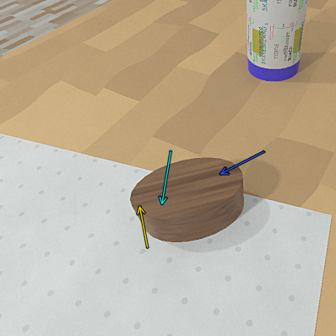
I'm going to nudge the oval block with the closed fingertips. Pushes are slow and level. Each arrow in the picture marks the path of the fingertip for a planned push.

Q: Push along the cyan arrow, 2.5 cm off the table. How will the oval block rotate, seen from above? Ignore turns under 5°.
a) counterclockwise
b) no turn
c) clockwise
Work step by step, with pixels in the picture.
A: The push goes from (170, 151) to (161, 203).
In the picture, it goes mostly down.
The center of mass is at (191, 199). Projected to the push's height, it's at (189, 191).
The push's line passes left of the center of mass.
Pushing down, left of the center of mass, turns it counterclockwise.
Answer: a
